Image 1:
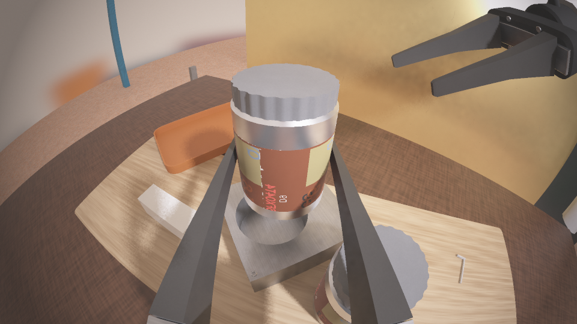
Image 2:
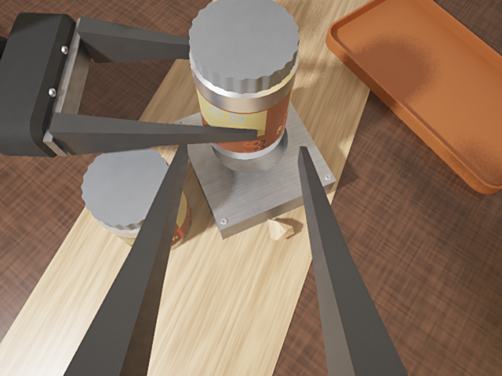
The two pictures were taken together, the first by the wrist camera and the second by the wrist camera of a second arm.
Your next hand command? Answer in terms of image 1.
Move the held jar 10 mm to the left and 5 mm further from the camera. Then push it straight in.
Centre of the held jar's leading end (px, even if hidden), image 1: (282, 188)
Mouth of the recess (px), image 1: (271, 212)
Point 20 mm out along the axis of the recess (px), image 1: (271, 199)
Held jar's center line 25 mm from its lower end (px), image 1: (283, 165)
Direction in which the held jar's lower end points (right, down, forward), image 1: [-0.03, 0.76, 0.65]
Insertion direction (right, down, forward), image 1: [-0.03, 0.76, 0.65]
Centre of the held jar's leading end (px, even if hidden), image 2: (244, 124)
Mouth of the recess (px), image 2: (249, 138)
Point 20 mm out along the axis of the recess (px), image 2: (249, 126)
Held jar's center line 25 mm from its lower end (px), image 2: (244, 105)
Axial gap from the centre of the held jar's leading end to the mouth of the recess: 40 mm
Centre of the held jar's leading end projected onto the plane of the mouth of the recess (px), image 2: (244, 147)
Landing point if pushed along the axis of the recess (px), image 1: (282, 216)
